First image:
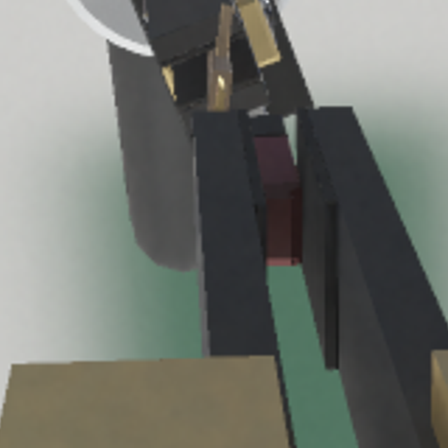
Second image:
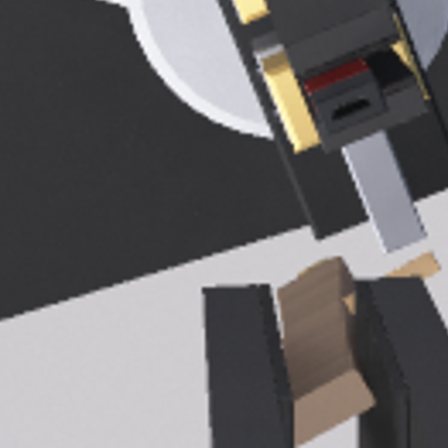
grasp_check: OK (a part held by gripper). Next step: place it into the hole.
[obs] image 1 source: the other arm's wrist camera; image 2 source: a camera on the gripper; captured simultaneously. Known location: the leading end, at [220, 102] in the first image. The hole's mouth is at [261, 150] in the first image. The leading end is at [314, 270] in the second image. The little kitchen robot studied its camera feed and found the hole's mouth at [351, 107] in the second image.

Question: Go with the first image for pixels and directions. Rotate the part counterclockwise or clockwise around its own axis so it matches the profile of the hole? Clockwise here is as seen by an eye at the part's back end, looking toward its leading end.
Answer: Clockwise
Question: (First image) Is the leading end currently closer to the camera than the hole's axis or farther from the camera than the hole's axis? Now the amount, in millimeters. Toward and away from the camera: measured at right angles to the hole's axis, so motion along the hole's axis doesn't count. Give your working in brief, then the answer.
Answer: Leading end at [220, 102], hole at [261, 150]
Gap along the axis ≈ 54.7 mm
Pushed straight in, it lands at [239, 237]
Its miss has a component of 81.5 px farther from the camera
Scale that way ≈ 8.7 px/mm
Offset = 81.5 / 8.7 = 9.4 mm
So: 9.4 mm farther
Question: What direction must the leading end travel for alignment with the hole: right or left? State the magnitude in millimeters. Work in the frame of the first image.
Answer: 4.0 mm right
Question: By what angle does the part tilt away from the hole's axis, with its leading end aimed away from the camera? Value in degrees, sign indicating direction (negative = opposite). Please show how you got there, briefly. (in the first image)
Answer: Leading end at [220, 102]
30 mm back along its center line: [218, 60]
If it were straight, that would be at [213, 52]
The difference has a component of 8.5 px farther from the camera
At about 5.95 px/mm, that's 8.5 / 5.95 = 1.4 mm
Its back end leans asin(1.4 / 30) = 3° that way, so its leading end points closer to the camera
So: -3
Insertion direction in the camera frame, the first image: [0.00, 0.26, -0.97]
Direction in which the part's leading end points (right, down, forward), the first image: [-0.02, 0.22, -0.98]
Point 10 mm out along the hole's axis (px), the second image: [358, 121]
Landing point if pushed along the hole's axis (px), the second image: [283, 158]
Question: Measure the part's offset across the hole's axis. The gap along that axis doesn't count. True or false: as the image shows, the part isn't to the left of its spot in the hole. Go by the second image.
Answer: False
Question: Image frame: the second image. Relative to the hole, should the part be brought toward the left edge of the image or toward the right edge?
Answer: It should be brought toward the right edge.
